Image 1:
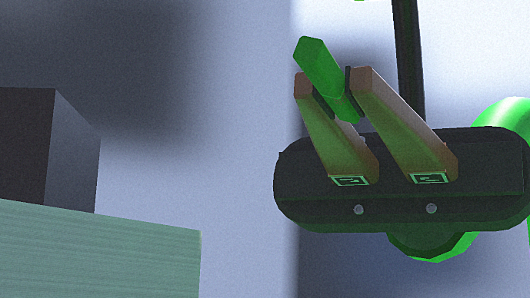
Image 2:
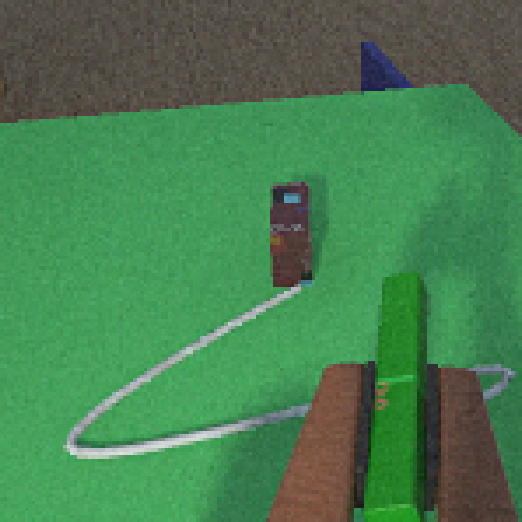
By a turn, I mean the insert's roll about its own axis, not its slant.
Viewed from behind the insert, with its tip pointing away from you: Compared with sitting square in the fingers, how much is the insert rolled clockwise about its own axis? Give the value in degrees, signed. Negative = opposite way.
-18.7

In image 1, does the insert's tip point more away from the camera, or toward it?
toward

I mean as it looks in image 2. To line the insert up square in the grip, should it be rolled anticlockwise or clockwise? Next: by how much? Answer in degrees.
clockwise, 18.7°

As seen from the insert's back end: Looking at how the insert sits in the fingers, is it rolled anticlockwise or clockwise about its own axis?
anticlockwise
